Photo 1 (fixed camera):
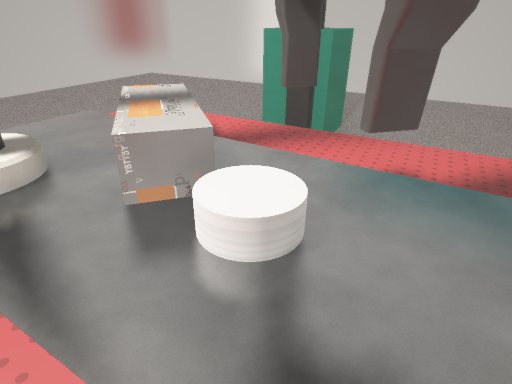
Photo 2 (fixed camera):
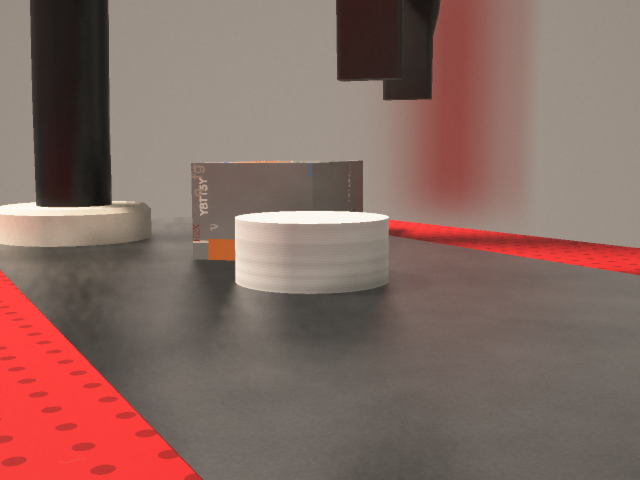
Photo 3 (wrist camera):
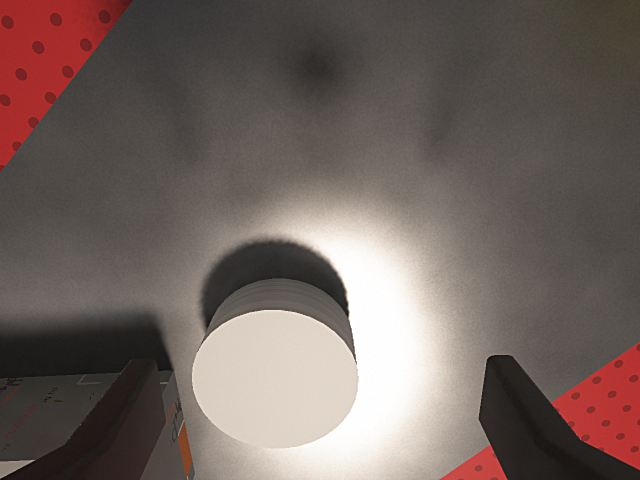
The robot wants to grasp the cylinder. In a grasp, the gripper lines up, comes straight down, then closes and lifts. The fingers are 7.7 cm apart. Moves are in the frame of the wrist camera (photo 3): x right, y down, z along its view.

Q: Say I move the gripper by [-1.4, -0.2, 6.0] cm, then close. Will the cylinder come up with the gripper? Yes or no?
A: Yes
